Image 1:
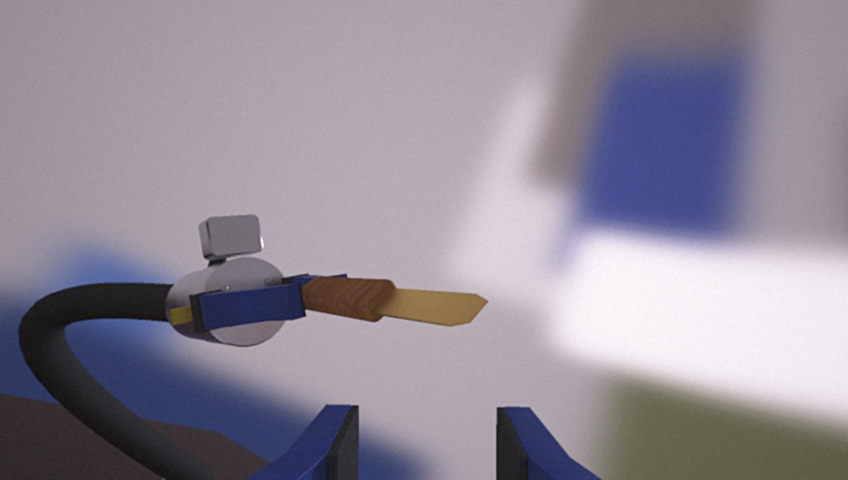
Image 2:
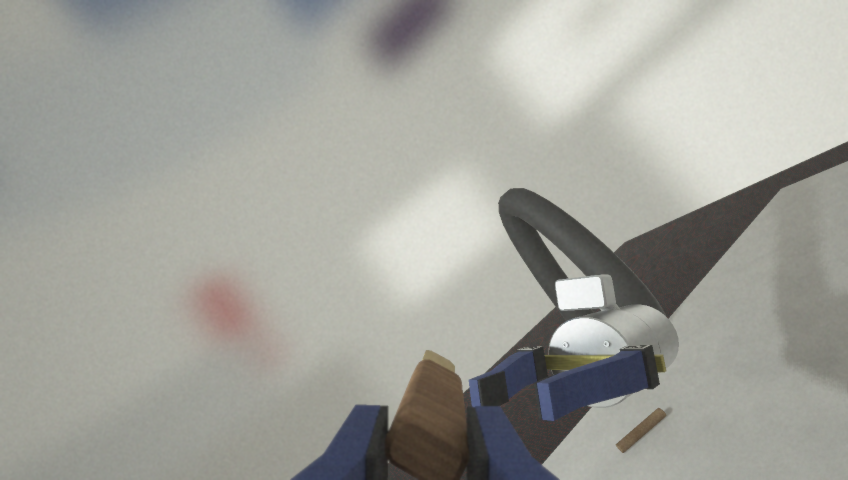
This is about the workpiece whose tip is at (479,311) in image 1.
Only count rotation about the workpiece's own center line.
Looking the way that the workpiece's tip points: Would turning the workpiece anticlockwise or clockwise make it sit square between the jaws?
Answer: Anticlockwise
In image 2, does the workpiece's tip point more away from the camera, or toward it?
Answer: Away
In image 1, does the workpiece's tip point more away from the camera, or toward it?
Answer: Toward
